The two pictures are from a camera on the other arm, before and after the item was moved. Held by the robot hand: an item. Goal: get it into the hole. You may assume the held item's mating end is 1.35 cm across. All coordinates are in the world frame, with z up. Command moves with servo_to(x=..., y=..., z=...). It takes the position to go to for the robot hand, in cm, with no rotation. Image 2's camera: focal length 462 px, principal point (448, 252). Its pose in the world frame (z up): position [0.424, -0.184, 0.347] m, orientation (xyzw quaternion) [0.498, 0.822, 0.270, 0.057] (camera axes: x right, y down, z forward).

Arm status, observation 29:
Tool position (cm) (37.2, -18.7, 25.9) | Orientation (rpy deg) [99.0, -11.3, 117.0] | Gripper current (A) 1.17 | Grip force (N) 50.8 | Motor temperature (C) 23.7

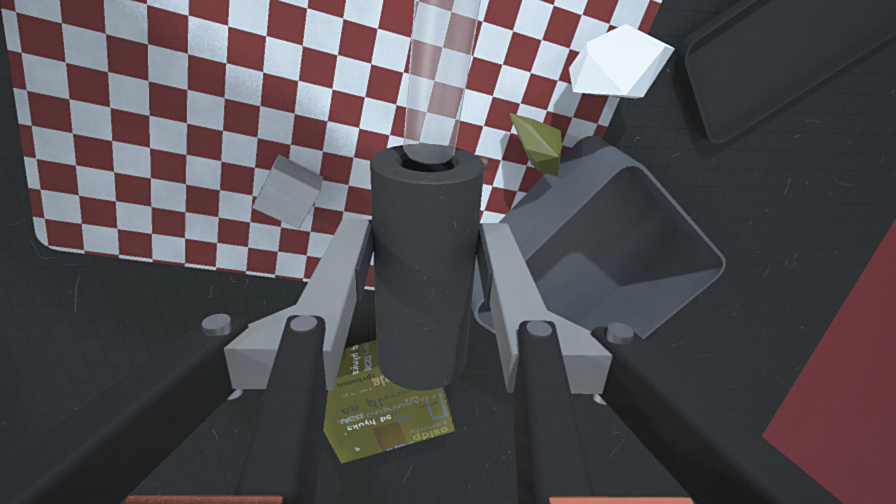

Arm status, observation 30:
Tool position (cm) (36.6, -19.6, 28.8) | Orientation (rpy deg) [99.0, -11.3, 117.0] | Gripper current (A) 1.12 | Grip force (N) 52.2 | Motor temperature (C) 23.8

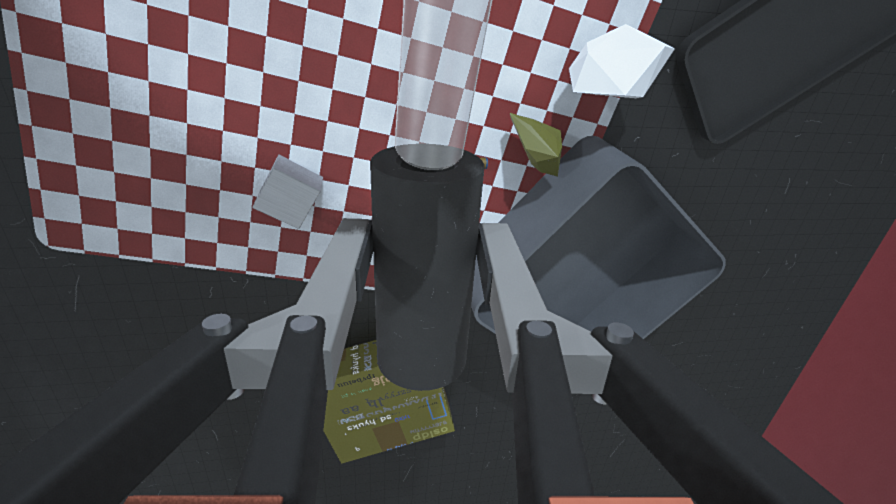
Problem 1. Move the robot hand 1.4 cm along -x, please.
servo_to(x=35.2, y=-19.6, z=28.8)

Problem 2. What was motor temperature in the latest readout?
23.8 C
